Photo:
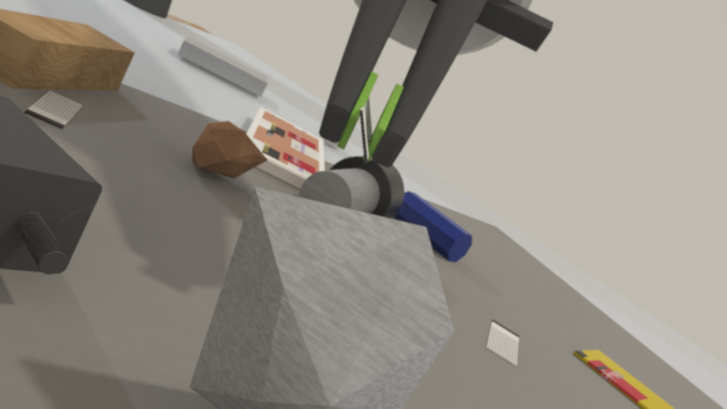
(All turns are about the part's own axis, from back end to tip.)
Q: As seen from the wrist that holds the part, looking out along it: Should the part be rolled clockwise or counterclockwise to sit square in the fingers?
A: Counterclockwise
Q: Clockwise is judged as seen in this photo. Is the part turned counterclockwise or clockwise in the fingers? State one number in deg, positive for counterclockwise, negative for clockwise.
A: 30
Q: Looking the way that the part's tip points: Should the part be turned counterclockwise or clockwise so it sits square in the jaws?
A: Counterclockwise
